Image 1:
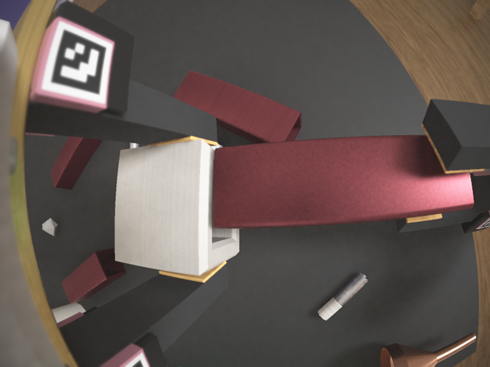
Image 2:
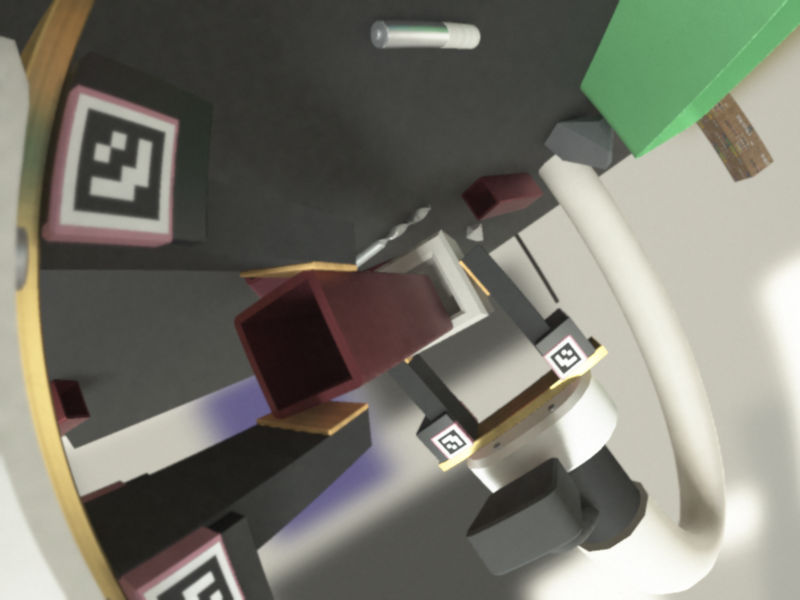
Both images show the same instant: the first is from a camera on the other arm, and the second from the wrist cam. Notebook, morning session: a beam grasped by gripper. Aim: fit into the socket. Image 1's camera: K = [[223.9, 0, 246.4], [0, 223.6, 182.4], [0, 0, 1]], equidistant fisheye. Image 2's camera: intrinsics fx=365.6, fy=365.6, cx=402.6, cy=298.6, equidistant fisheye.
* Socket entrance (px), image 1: [226, 206]
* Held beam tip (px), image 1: [227, 192]
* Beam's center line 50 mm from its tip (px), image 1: [349, 185]
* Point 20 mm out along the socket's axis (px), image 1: [271, 205]
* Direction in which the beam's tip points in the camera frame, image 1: [-0.97, 0.06, 0.23]
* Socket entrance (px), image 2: [419, 298]
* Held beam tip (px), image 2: [414, 314]
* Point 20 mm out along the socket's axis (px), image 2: [407, 299]
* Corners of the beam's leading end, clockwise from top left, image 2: [376, 300], [427, 272], [455, 328], [402, 353]
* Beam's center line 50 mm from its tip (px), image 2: [373, 326]
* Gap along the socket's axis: 2 mm
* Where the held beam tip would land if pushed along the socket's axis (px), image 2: [416, 313]
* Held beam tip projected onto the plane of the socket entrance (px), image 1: [222, 192]
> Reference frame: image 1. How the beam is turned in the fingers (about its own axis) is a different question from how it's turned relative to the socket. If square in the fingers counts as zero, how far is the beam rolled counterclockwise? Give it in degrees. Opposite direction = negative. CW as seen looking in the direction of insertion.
23.1
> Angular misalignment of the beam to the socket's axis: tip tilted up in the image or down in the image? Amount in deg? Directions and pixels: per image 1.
Down, 1.7 degrees
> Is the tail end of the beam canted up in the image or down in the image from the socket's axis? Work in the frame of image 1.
Up
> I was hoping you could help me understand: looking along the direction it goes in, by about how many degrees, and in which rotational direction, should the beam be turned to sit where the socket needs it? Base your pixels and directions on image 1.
2.4° counterclockwise
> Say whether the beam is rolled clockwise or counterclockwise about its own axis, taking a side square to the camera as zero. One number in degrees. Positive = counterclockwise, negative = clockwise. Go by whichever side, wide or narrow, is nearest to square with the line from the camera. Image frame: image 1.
-9.8
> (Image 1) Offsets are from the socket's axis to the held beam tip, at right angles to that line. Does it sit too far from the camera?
No.
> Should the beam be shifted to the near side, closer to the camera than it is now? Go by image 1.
No
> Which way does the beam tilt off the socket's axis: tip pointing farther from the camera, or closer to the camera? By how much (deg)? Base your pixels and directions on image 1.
Farther, 0.8 degrees
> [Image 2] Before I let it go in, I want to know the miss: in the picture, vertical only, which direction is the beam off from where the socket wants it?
Down
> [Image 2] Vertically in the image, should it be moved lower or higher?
Higher
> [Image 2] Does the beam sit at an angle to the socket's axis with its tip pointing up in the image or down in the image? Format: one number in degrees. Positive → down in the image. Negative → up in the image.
-1.4
